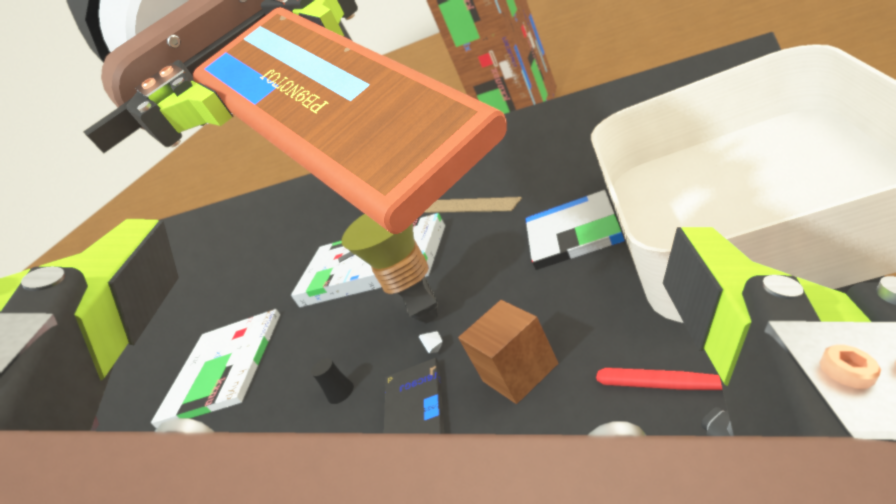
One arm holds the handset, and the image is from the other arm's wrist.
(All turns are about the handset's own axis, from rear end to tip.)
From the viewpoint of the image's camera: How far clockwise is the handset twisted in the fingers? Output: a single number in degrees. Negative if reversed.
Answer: -2.4

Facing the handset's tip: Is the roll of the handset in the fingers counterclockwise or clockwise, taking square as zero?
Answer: Counterclockwise

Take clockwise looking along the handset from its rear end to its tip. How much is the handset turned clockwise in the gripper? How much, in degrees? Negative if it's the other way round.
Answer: 2.4

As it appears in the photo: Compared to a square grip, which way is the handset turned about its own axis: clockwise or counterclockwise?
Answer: Counterclockwise
